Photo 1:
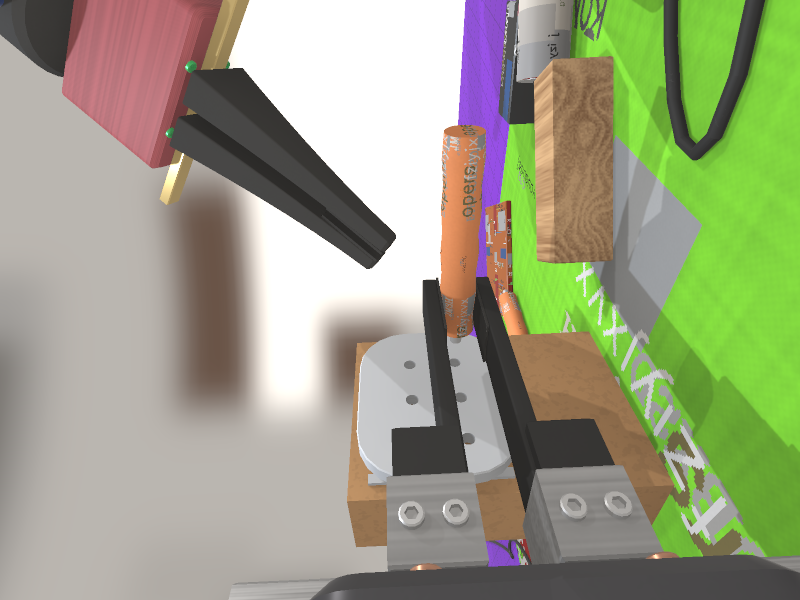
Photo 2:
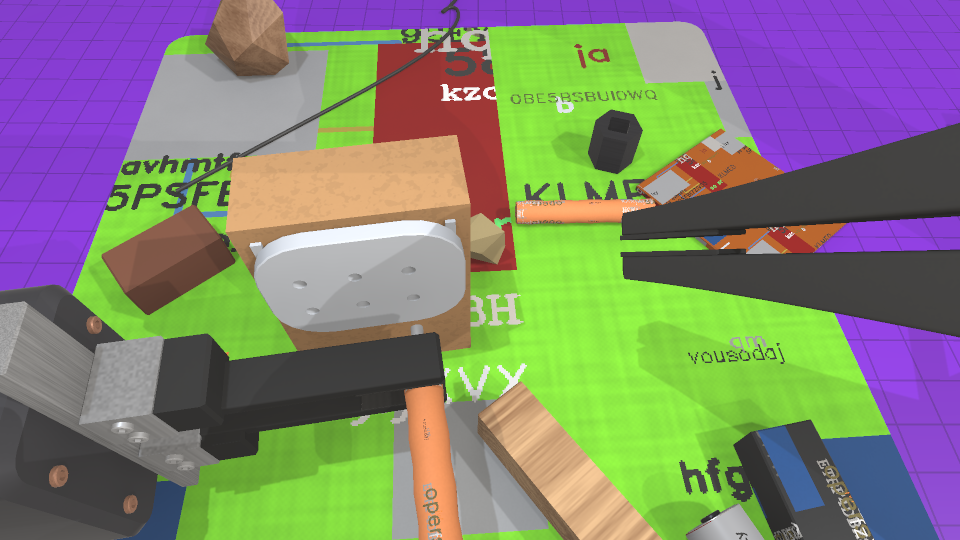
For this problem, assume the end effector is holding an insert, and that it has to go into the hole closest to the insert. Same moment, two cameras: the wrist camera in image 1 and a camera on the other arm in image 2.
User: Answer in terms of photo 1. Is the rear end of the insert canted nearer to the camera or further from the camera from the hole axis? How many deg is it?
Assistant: 0°
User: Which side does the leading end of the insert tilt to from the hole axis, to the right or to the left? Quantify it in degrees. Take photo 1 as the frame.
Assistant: 0°
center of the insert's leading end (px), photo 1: x=455, y=340
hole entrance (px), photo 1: x=454, y=362
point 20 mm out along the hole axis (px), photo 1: x=456, y=319
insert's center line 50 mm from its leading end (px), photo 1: x=461, y=208
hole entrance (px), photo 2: x=413, y=297
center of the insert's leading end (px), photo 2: x=416, y=327
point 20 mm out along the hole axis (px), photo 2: x=419, y=353
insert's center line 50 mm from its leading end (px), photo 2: x=435, y=492
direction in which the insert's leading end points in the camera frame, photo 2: [-0.16, -0.83, 0.54]
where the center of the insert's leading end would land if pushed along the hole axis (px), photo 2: x=413, y=297
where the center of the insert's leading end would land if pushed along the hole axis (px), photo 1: x=454, y=362
